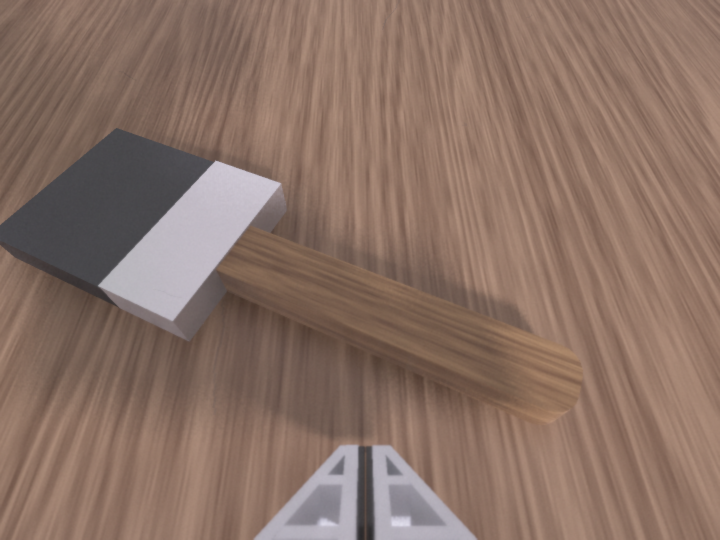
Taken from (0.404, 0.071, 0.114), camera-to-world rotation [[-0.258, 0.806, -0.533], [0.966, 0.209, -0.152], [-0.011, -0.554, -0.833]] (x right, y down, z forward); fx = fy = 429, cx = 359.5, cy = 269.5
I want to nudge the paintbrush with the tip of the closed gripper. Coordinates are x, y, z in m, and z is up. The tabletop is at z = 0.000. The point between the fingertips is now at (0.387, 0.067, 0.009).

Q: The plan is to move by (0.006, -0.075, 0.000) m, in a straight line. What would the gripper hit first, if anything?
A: Nothing
